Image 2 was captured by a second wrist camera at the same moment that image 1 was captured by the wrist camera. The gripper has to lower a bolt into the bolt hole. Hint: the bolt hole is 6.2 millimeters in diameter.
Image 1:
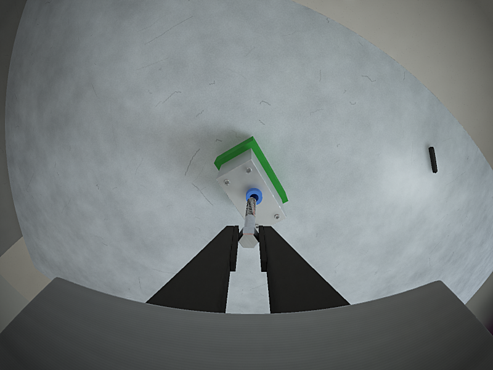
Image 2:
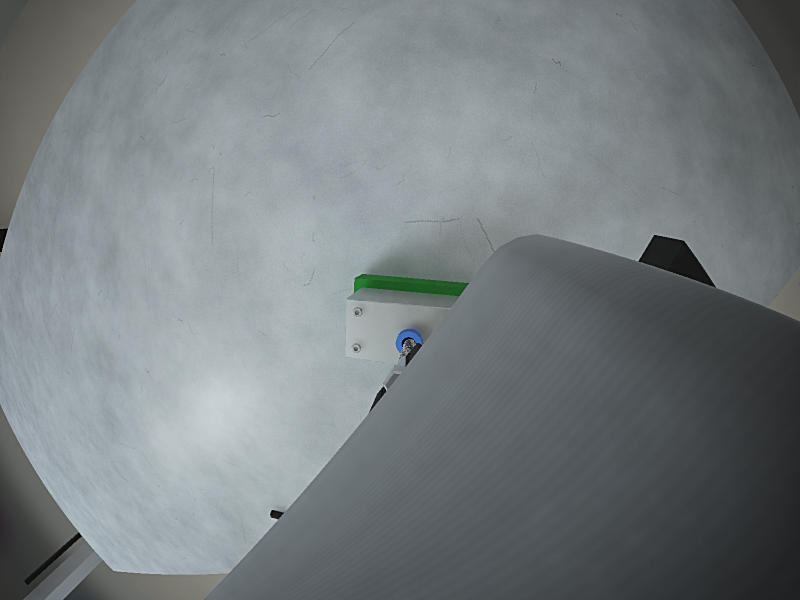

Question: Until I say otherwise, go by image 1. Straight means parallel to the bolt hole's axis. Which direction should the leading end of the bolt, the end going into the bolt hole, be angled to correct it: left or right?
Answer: left

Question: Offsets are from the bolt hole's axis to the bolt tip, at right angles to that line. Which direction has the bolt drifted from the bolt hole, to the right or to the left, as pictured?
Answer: It has drifted to the left.

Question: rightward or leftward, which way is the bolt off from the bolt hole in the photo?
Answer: leftward
